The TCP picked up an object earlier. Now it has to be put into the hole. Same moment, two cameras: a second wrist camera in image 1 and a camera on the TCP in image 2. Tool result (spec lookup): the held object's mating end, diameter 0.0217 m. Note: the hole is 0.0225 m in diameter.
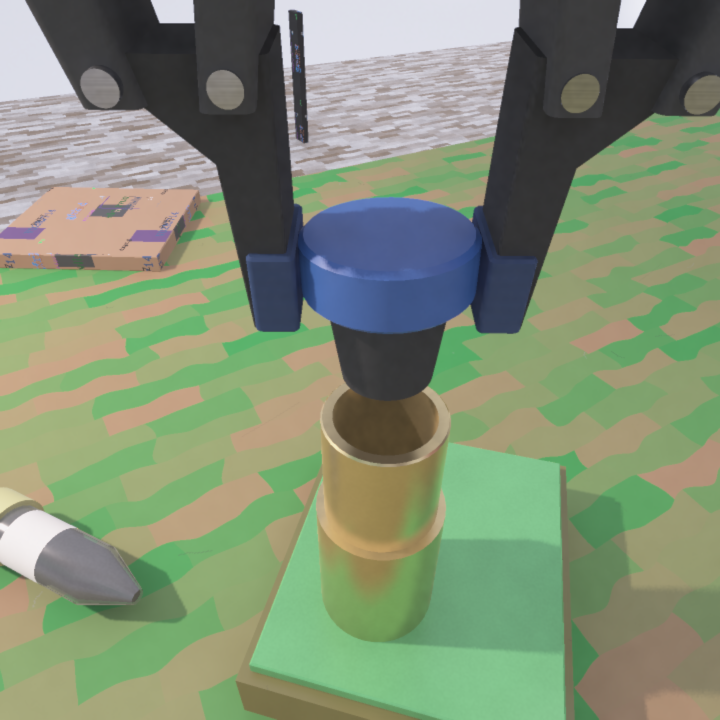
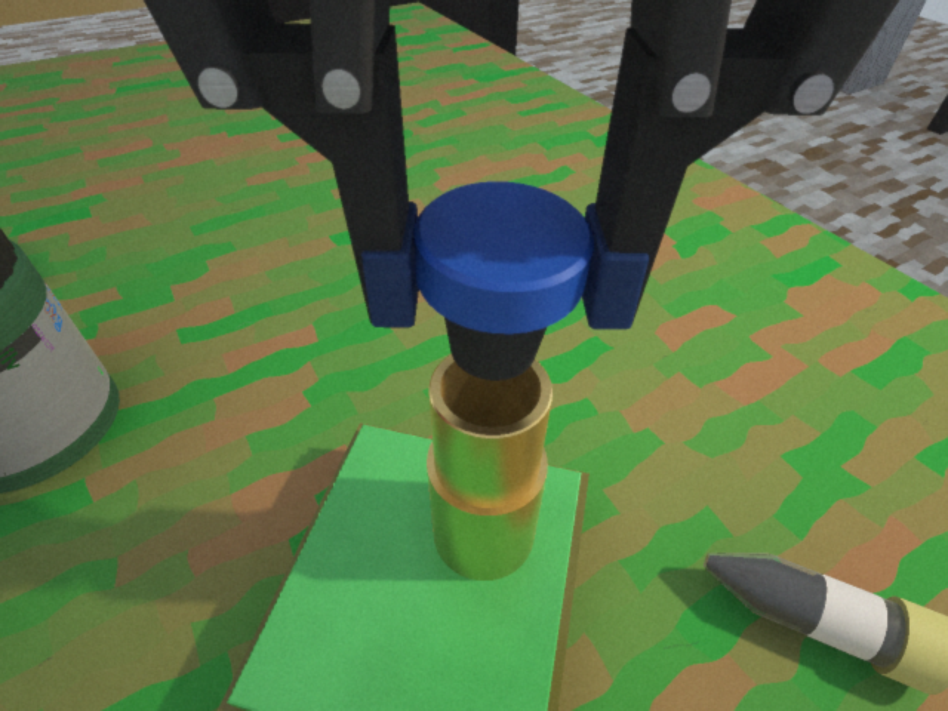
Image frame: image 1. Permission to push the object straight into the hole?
Yes. It's lined up and straight, so push it straight in.
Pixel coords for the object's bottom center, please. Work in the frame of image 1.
(387, 370)
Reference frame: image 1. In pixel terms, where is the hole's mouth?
(385, 414)
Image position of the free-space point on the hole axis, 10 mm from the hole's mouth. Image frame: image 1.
(387, 379)
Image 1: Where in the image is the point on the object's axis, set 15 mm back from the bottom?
(388, 305)
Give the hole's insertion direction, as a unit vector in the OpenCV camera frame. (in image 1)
[-0.01, 0.77, 0.63]
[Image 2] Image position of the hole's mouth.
(490, 386)
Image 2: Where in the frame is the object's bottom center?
(493, 347)
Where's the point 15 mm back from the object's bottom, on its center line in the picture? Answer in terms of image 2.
(498, 292)
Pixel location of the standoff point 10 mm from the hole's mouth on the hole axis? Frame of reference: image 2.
(492, 355)
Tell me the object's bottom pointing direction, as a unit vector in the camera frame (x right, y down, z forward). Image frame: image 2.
[-0.04, 0.67, 0.74]
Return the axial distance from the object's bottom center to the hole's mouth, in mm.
12
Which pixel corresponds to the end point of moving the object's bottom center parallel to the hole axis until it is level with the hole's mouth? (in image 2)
(491, 385)
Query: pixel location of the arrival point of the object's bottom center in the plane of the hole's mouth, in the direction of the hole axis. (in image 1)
(384, 415)
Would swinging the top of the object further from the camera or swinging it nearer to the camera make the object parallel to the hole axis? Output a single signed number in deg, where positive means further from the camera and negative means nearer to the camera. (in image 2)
2
